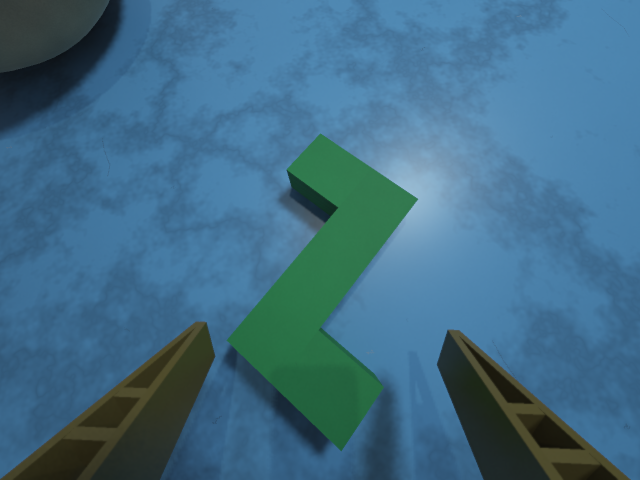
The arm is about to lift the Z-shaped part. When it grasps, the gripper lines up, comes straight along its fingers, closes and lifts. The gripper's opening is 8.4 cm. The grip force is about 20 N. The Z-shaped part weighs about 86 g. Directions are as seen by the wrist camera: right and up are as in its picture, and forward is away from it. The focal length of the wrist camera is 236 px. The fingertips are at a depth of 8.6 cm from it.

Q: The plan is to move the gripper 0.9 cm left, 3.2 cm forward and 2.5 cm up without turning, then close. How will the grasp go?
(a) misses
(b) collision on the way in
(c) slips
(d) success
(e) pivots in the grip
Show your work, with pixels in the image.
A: Open fingertips: (222, 263) and (390, 267)
Their height above the table: 1.1 cm
Way in: clear.
The fingers overlap it by 1.8 cm from their tips.
Width at the pads: 4.9 cm
Once gripped, the pads press on it head-on.
Weight: about 86 g
Center of mass: (328, 267)
The pads can hold that.
Answer: d

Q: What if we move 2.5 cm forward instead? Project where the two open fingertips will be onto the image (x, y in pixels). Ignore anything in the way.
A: (235, 317) and (414, 323)

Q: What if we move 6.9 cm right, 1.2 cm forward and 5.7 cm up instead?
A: (388, 191) and (593, 194)

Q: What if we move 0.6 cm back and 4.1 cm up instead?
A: (203, 227) and (451, 231)

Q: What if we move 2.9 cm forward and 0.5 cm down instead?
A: (238, 325) and (410, 331)
